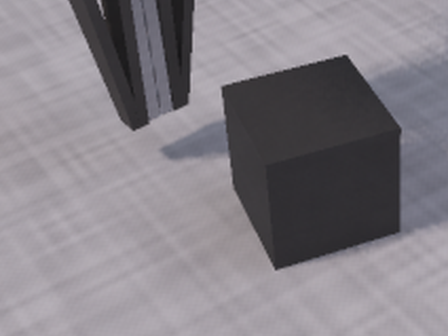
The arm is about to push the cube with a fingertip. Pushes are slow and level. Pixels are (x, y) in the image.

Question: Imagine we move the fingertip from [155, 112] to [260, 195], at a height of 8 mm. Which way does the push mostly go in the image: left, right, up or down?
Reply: right

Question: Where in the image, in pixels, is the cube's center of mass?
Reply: [311, 160]

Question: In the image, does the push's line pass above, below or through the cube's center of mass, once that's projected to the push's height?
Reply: Below it

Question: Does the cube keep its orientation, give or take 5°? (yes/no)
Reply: no
